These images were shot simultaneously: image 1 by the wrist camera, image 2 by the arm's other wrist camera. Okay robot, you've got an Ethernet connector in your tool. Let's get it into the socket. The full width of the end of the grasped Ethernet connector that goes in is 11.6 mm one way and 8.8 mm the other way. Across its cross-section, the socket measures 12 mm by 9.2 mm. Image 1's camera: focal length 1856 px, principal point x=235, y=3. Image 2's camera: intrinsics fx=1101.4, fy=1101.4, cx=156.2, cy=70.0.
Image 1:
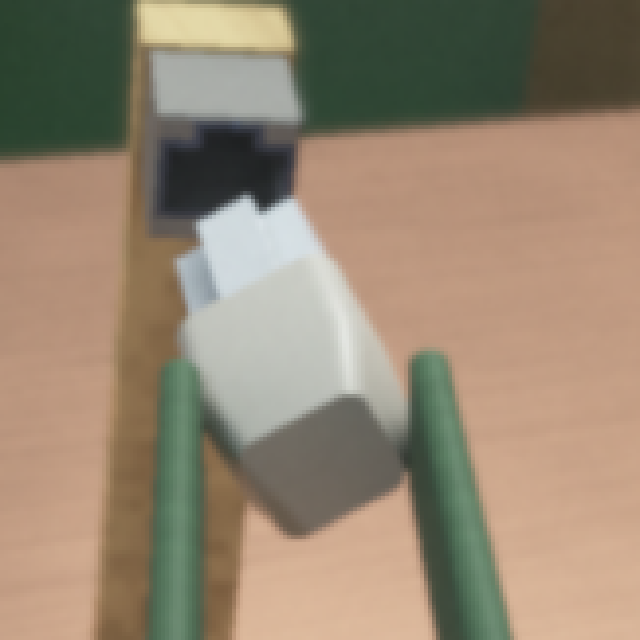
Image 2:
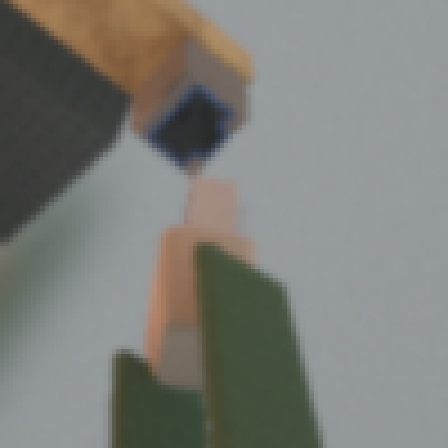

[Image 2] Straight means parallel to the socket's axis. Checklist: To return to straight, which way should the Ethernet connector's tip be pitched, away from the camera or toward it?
The tip should be pitched 3° away from the camera.
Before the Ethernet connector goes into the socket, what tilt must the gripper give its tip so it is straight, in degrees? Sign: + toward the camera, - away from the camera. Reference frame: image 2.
-3°
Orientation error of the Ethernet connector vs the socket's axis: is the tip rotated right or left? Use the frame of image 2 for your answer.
Right
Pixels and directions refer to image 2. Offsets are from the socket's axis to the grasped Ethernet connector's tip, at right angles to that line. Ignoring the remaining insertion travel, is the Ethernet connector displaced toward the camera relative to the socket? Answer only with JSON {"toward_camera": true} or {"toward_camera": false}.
{"toward_camera": false}
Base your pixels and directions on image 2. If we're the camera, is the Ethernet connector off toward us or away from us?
away from us
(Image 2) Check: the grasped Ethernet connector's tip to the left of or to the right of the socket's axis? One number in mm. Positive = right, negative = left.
3.0
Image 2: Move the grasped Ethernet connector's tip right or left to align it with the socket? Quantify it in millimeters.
Left, 3.0 mm
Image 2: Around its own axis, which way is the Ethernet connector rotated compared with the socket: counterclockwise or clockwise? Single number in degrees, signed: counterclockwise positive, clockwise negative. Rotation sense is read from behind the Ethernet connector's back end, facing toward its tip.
32
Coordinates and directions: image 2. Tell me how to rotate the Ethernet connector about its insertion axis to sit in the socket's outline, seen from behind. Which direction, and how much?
Clockwise, 32 degrees
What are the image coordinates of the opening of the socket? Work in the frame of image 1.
x=224, y=180
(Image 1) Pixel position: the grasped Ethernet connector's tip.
x=250, y=256
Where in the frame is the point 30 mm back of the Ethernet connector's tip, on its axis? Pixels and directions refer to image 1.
x=317, y=449
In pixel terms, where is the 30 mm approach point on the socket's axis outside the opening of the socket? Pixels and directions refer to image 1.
x=251, y=333
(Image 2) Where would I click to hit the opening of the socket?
x=189, y=126
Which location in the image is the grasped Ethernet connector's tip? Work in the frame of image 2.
x=208, y=211
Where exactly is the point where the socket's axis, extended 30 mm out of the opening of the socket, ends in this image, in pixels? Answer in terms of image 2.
x=187, y=216
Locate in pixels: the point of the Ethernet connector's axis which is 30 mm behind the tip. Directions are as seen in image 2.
x=199, y=345
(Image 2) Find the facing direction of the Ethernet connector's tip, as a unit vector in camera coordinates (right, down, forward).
[0.08, -0.43, 0.90]
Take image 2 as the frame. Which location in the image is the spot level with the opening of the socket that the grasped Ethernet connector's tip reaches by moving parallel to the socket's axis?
x=207, y=141
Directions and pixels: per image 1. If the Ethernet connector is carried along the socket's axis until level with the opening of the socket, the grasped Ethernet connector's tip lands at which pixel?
x=229, y=144
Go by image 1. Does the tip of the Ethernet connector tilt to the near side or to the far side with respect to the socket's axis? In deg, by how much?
Near side, 1 deg
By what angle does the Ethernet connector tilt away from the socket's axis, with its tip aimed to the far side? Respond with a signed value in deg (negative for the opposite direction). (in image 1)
-1
